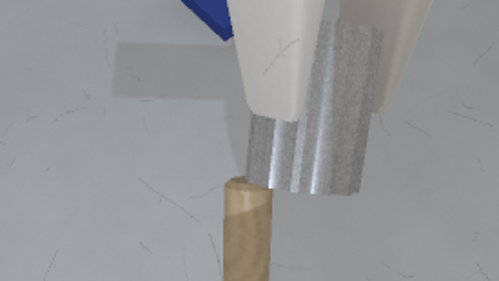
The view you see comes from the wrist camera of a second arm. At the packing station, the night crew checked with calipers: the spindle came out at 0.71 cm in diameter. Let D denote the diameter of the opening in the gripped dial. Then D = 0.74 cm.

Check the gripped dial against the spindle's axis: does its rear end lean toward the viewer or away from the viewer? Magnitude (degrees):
Away, 5°
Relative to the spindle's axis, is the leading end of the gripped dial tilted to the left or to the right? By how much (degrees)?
Left, 4°
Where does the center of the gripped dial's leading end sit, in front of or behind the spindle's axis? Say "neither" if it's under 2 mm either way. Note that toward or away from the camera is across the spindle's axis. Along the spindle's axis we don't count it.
In front
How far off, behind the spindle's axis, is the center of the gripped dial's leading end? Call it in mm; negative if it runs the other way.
-7.0
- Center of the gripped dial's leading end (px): (301, 185)
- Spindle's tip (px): (248, 180)
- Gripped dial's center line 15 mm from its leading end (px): (316, 66)
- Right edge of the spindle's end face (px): (267, 180)
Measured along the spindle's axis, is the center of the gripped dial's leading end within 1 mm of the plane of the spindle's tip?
Yes
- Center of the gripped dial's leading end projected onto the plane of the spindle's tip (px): (301, 192)
